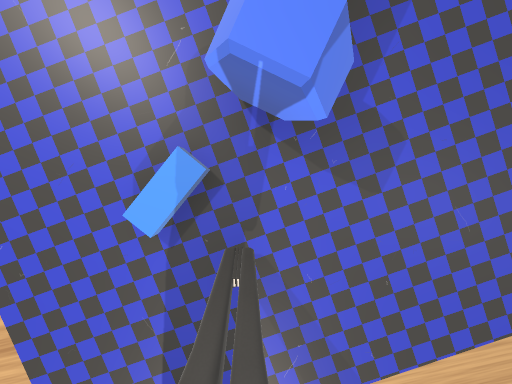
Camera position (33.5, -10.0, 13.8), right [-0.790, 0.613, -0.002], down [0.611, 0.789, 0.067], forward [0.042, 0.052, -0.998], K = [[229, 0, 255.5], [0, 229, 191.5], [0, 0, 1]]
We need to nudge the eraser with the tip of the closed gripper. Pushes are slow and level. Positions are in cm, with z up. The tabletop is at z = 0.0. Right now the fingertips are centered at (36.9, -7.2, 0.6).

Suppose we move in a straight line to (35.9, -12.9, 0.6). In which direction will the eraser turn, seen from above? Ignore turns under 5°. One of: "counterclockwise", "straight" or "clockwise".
counterclockwise
